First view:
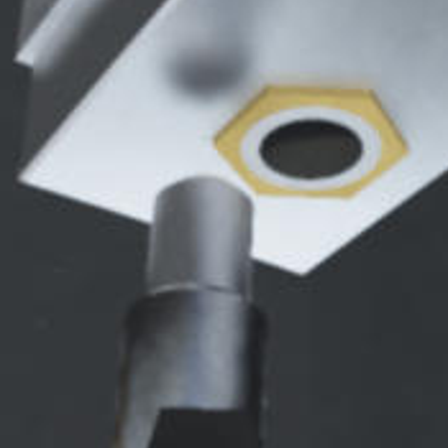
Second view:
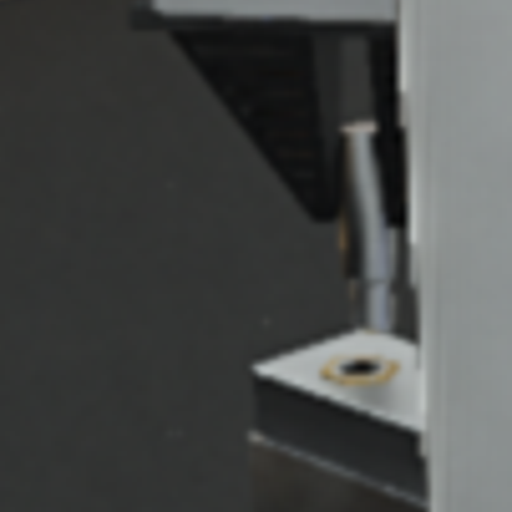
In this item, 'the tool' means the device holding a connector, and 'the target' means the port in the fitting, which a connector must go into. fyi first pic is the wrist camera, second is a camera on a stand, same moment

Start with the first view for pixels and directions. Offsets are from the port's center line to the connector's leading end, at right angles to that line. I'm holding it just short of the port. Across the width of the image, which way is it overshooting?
To the left.
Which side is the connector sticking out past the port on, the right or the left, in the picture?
left
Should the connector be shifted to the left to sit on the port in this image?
No
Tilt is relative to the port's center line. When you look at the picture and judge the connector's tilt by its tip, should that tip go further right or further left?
The tip should go further left.
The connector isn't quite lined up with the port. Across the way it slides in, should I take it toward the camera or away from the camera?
away
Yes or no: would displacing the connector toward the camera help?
No
